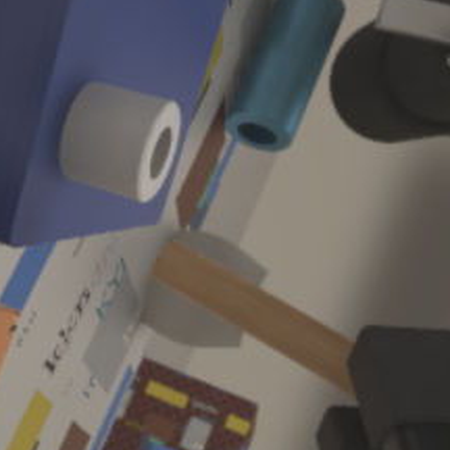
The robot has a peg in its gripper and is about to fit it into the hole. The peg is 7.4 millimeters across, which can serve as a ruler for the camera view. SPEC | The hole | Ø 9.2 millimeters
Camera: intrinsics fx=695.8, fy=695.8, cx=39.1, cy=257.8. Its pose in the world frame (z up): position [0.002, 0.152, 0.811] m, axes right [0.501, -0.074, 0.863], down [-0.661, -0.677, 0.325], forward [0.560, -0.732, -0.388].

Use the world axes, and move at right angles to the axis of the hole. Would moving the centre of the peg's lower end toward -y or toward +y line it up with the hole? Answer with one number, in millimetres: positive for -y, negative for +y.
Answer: -12
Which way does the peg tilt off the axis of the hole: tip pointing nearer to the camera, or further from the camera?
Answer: Nearer
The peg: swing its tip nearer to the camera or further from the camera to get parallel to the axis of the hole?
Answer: Further
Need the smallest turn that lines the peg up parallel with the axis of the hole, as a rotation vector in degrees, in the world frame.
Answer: [-10, 5, 0]
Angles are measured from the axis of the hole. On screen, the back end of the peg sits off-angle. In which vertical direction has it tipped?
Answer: Down
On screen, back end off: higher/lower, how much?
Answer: Lower, 11°
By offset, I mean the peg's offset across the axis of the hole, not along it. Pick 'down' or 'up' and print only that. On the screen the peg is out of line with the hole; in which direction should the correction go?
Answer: up
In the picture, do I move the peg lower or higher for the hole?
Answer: Move it higher in the picture.
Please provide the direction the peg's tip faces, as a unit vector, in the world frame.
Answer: [0.09, 0.18, -0.98]
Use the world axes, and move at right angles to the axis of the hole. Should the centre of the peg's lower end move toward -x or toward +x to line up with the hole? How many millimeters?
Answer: +x, 11 mm
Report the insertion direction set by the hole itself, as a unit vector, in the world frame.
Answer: [0.00, 0.00, -1.00]
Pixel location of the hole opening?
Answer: [160, 153]
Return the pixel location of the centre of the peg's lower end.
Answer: [160, 257]
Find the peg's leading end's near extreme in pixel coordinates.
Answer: [157, 257]
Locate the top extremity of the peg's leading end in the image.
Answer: [170, 240]
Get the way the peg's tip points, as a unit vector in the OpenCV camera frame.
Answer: [-0.81, -0.50, 0.30]
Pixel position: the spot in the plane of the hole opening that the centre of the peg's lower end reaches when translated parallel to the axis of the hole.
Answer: [130, 246]
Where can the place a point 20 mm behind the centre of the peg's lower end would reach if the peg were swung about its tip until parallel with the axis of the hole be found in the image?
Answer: [280, 298]
